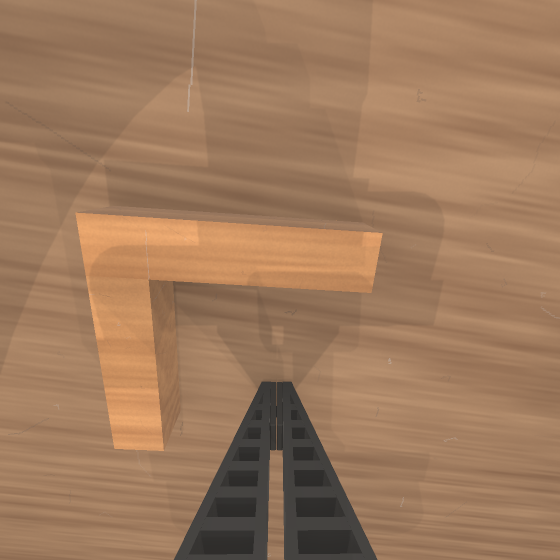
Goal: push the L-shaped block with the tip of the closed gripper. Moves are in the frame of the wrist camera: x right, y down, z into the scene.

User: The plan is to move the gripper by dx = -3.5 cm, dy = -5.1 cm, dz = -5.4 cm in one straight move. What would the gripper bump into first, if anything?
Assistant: Nothing

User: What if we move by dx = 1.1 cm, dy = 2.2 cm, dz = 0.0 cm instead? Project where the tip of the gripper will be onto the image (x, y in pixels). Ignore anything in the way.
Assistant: [301, 442]

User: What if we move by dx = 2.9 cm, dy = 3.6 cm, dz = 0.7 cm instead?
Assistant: [338, 462]
